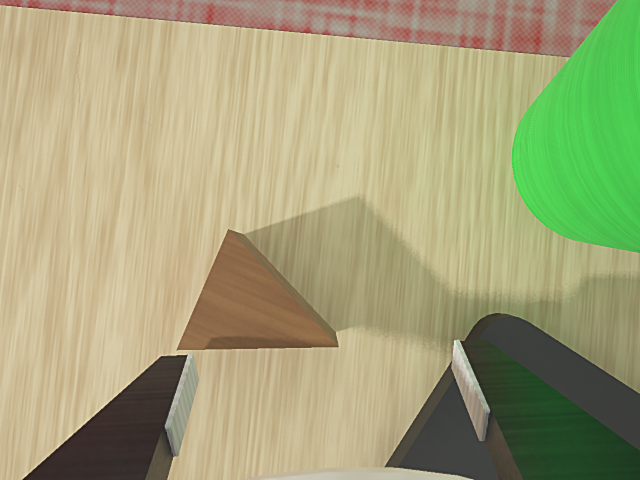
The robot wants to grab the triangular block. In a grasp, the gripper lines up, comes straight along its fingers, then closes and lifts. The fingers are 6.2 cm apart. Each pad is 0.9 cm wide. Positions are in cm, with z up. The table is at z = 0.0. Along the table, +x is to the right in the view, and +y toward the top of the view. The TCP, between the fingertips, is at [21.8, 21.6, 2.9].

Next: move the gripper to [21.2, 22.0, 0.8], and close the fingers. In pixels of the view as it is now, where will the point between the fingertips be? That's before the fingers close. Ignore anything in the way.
[301, 328]

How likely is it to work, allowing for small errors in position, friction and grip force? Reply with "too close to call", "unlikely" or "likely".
too close to call
